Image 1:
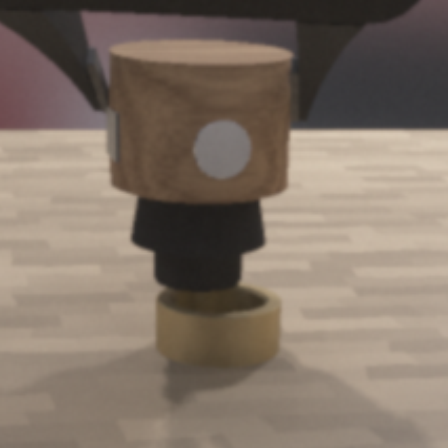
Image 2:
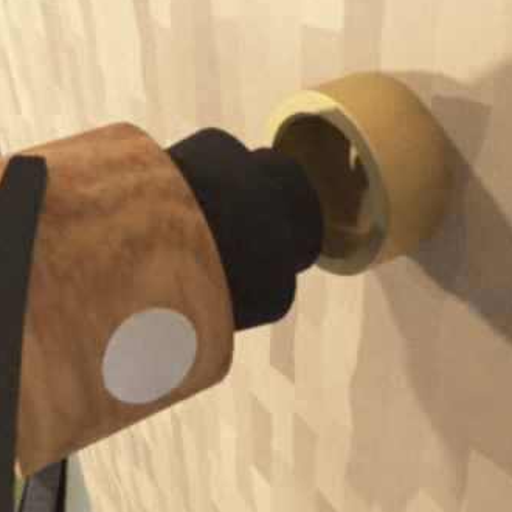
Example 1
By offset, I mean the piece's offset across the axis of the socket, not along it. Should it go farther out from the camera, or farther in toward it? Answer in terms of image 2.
Farther in toward the camera, 7 mm.
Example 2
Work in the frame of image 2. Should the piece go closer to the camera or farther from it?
Closer
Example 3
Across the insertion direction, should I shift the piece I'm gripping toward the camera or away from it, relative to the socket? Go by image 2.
I should shift it toward the camera.
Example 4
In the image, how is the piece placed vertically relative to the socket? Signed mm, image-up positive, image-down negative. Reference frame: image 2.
-1 mm
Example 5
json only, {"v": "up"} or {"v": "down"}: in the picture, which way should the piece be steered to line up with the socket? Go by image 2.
{"v": "up"}
